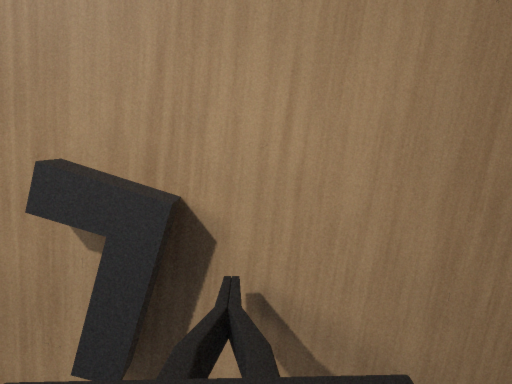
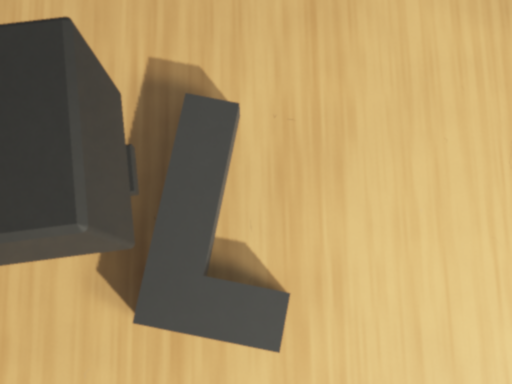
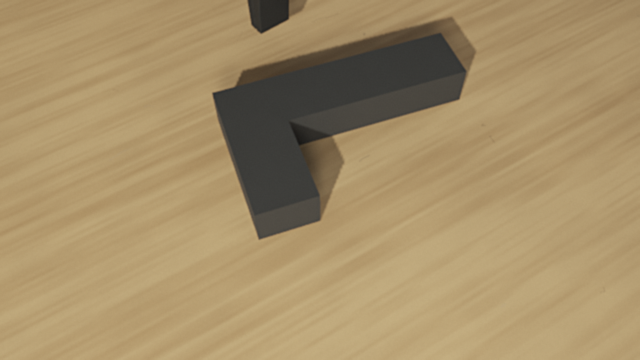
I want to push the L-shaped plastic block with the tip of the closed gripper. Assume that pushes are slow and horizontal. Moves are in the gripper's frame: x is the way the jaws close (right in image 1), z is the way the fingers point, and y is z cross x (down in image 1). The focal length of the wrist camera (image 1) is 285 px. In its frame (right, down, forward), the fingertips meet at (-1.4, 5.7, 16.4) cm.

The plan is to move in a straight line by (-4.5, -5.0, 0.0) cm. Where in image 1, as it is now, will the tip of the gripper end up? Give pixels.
(146, 205)

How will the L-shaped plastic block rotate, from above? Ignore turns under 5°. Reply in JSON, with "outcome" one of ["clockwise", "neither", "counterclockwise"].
{"outcome": "counterclockwise"}

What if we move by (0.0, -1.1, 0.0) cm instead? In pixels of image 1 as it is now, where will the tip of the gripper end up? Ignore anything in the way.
(231, 272)

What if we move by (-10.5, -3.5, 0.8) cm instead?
(47, 229)
